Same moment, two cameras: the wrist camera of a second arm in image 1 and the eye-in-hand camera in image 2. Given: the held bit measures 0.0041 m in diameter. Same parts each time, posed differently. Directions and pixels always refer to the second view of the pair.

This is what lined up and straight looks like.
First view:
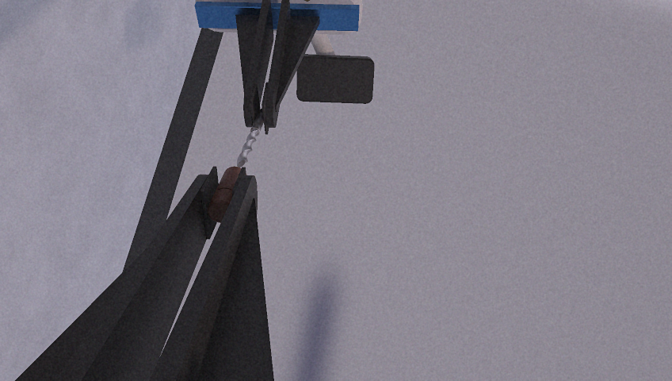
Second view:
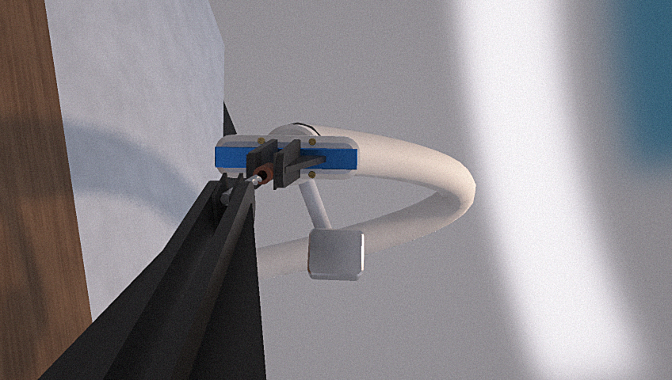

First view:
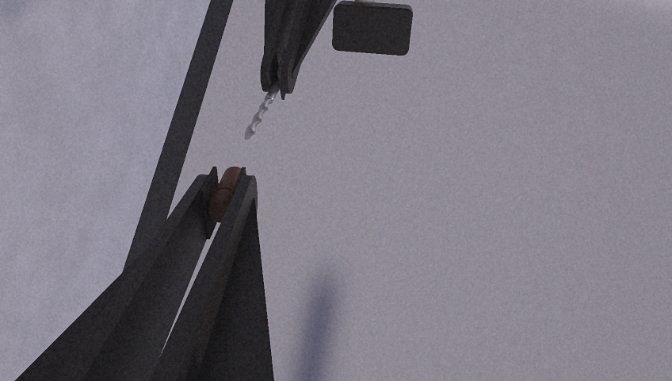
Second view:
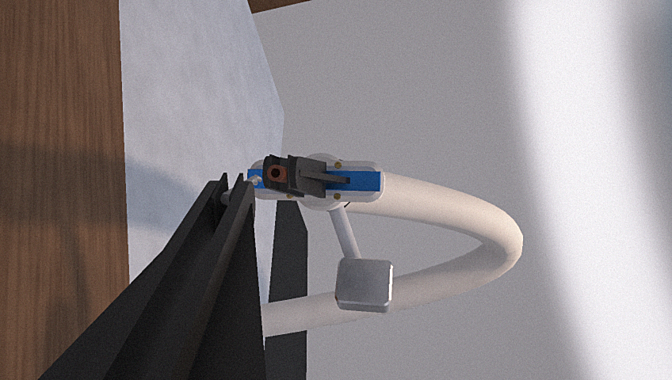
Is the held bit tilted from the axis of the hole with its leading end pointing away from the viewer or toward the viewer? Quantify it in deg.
9 degrees away

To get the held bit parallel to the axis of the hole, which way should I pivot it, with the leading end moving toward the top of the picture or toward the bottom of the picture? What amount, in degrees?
8 degrees down
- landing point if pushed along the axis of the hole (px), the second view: (274, 181)

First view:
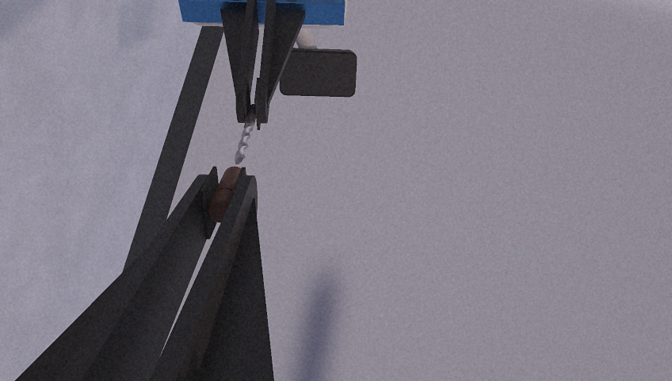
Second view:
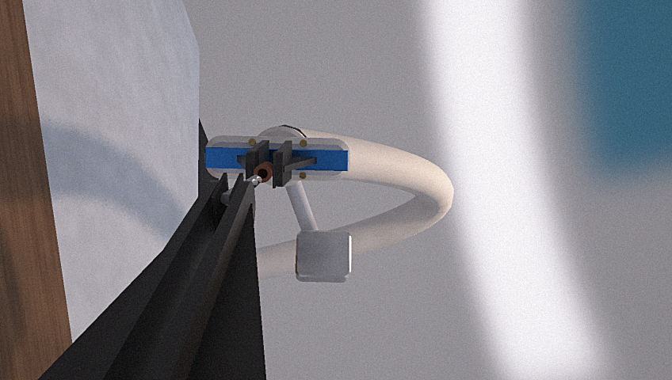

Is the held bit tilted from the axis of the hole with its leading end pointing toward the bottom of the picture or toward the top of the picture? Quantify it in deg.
1 degree up

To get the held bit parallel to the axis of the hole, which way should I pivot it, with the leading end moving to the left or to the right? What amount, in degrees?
3 degrees left

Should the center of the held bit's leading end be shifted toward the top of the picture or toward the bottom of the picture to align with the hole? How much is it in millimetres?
0.9 mm up
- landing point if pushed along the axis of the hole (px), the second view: (260, 175)

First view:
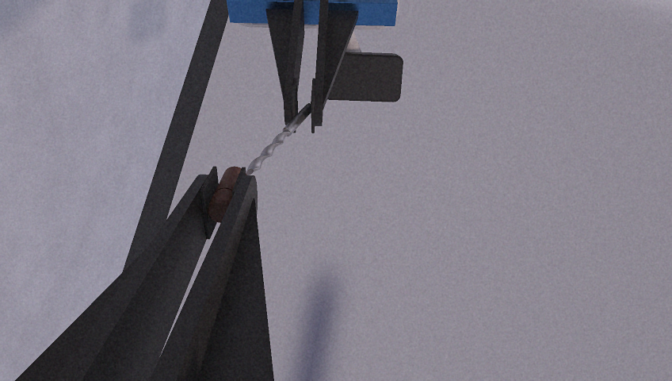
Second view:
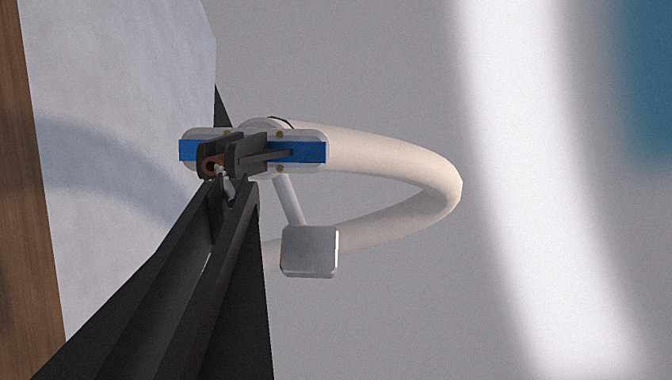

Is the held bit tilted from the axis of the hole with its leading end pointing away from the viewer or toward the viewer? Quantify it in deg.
16 degrees away

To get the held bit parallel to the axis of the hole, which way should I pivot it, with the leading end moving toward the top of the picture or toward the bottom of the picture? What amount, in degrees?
12 degrees down

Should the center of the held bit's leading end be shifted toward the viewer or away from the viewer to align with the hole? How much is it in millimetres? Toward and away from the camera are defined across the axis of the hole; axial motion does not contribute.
4.0 mm away
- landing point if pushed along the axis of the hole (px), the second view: (220, 166)
